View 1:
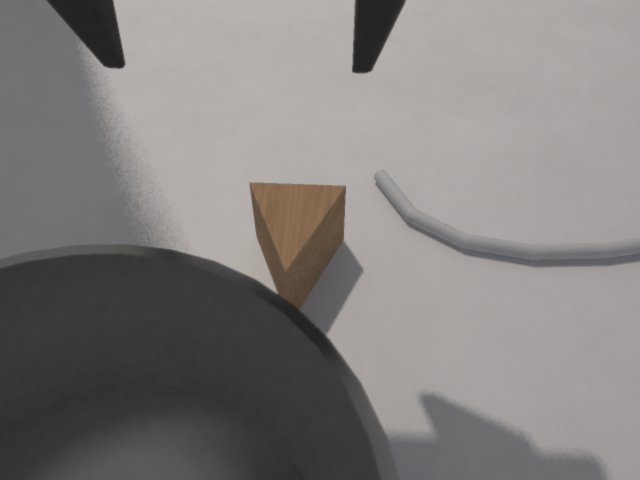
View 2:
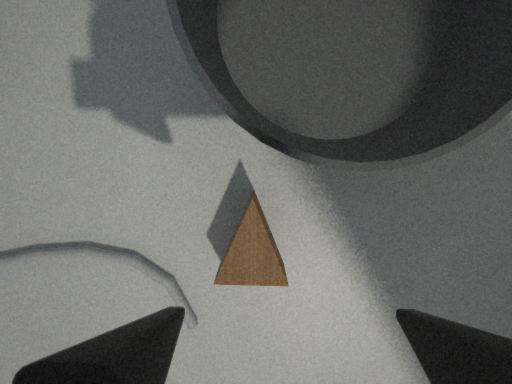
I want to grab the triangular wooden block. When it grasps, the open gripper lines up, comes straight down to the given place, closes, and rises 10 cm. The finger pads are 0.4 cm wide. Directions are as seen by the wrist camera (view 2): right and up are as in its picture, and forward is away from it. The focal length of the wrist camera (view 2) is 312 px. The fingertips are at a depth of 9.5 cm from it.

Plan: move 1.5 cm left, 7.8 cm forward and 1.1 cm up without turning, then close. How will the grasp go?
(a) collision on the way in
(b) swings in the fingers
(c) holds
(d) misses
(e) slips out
c

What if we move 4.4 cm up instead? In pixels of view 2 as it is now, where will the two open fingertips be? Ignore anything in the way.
(184, 168) and (395, 170)

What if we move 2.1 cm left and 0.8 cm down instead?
(115, 338) and (325, 340)
